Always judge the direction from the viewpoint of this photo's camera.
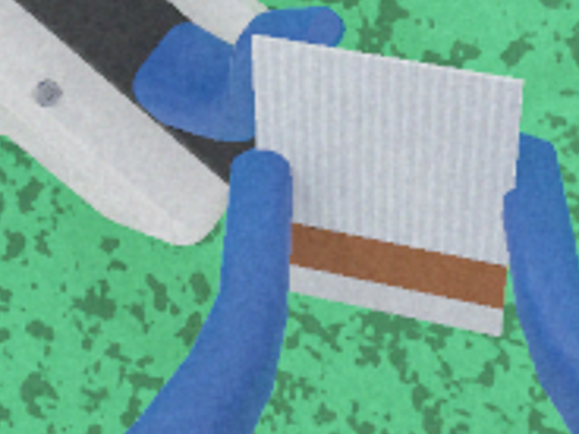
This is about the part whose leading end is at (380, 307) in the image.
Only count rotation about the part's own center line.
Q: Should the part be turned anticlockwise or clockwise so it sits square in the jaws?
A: Anticlockwise

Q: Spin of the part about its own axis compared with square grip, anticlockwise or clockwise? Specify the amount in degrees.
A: Clockwise, 15 deg
